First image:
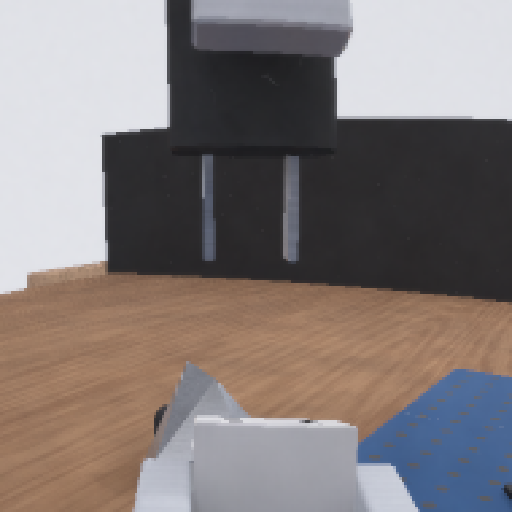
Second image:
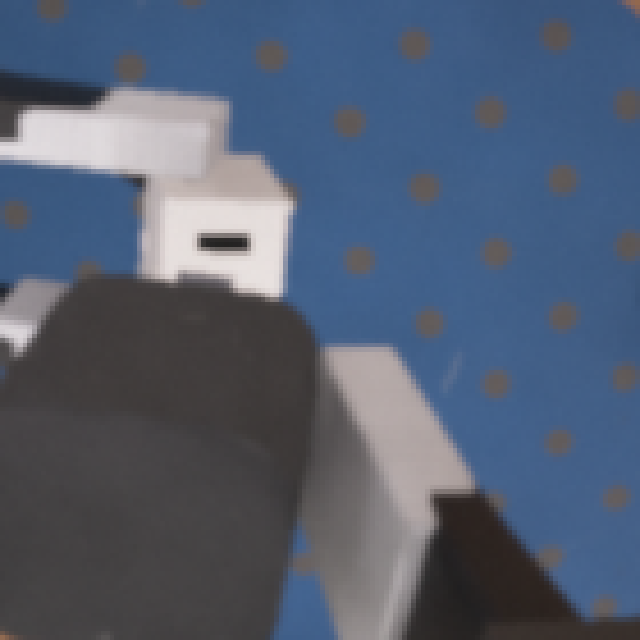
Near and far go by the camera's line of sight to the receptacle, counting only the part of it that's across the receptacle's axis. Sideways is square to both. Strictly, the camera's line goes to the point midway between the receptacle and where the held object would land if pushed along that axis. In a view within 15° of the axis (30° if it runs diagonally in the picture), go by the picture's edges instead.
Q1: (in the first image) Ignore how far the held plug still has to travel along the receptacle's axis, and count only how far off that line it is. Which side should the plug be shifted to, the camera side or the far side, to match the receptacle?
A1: The far side, 6.7 mm.
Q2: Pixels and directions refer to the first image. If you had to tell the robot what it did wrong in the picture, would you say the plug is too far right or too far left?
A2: I'd say it's too far left.
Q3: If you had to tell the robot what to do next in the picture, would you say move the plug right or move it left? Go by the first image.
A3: I'd say move it right.
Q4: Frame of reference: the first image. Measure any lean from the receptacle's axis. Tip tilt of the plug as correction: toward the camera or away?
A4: As correction, the tip should be tilted 16.2° toward the camera.
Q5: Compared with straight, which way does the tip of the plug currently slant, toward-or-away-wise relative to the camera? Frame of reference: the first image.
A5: Away from the camera
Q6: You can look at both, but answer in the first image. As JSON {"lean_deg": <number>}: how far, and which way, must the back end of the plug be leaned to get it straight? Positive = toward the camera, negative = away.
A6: {"lean_deg": -16.2}
